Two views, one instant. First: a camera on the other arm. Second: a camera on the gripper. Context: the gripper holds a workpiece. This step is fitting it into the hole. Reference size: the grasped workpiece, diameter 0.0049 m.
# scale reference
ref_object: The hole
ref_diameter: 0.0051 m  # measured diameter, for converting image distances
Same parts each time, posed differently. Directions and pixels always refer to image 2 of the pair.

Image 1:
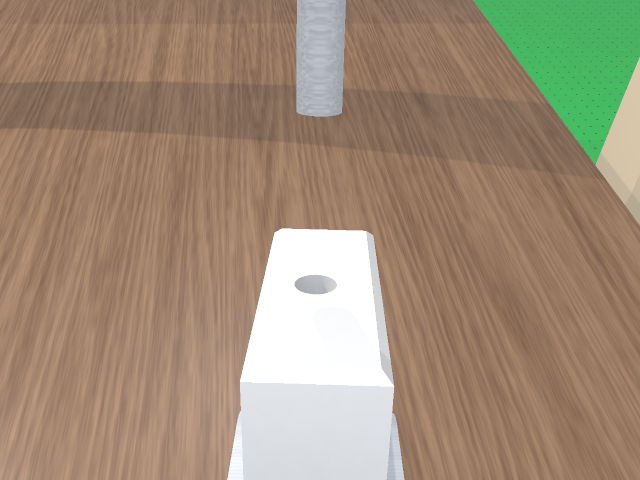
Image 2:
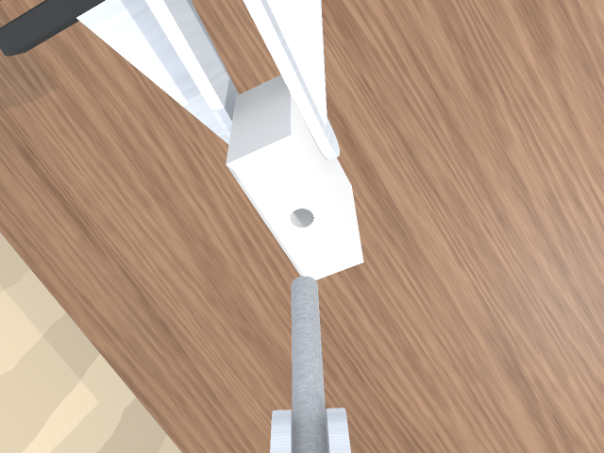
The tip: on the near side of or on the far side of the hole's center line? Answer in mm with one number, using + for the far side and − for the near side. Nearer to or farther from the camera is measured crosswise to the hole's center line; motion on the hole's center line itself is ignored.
0

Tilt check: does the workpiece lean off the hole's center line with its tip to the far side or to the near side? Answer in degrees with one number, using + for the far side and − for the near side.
0

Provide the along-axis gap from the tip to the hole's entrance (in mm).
21

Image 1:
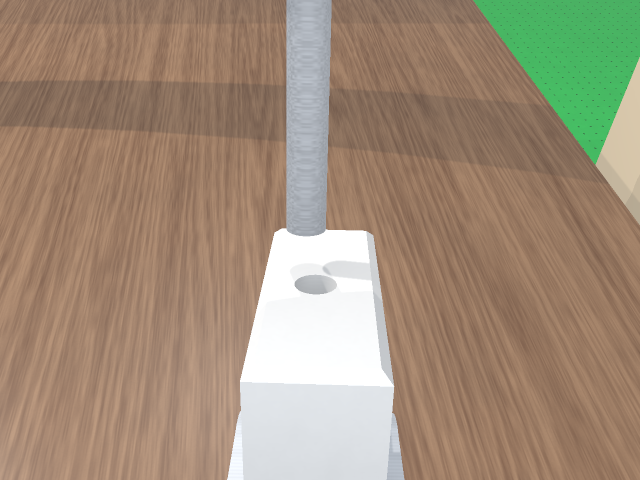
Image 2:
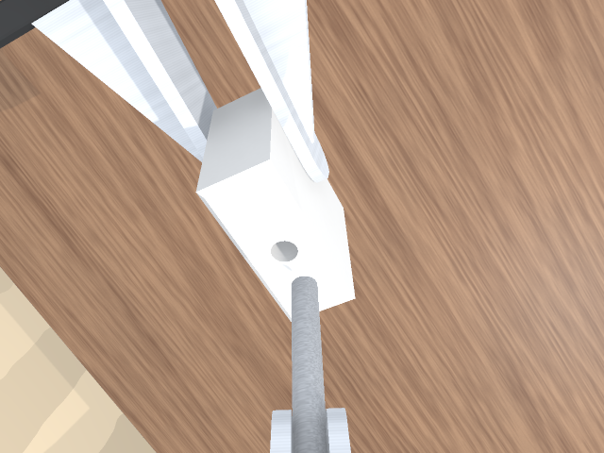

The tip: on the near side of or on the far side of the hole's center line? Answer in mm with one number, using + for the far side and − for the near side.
4

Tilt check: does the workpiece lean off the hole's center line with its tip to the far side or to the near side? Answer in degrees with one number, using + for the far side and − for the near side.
0

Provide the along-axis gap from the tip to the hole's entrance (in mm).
5

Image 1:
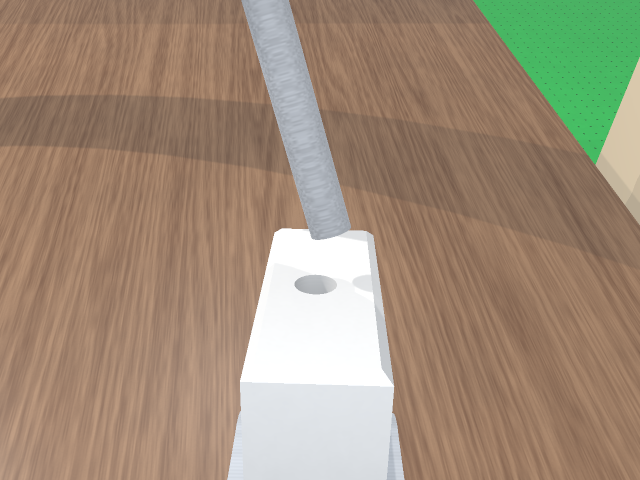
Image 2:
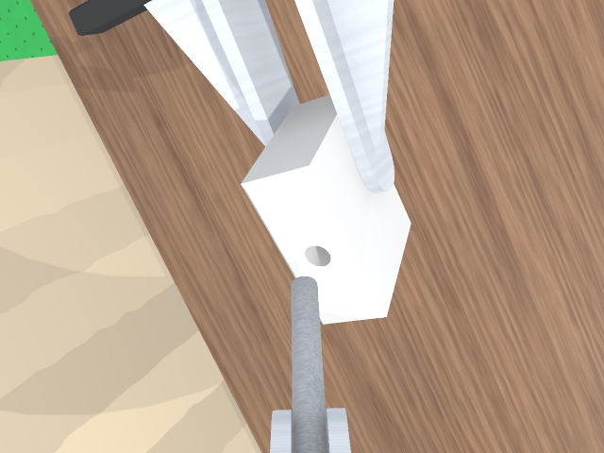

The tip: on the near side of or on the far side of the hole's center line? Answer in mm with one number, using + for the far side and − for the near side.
2

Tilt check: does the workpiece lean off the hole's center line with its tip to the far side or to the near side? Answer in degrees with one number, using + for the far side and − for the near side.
7

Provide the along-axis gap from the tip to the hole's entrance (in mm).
6

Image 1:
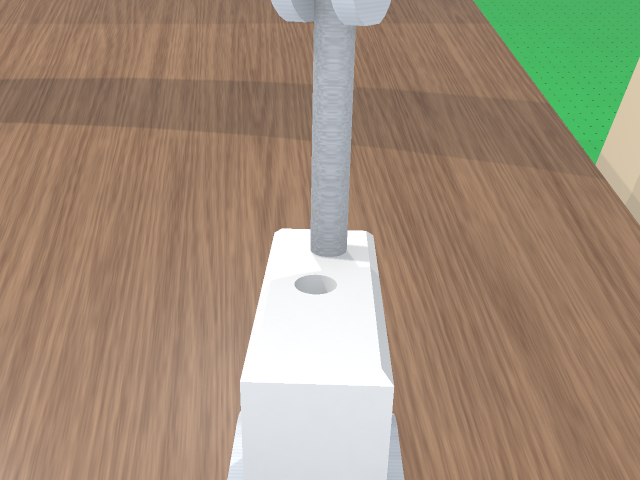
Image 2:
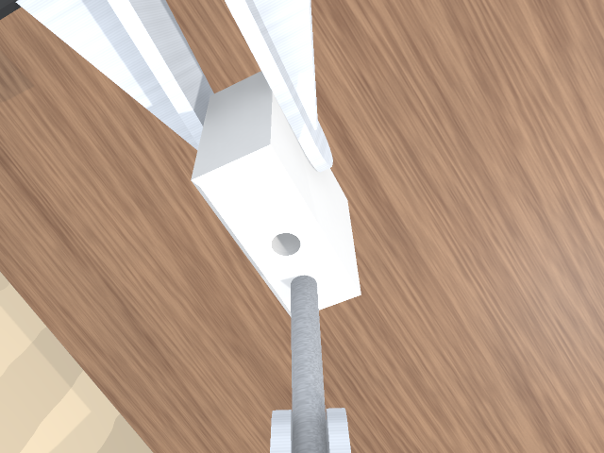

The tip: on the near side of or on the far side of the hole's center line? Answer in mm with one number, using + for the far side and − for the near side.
10

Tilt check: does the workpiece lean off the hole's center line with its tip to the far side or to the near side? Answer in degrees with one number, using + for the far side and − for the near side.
0

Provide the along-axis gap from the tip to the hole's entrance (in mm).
0
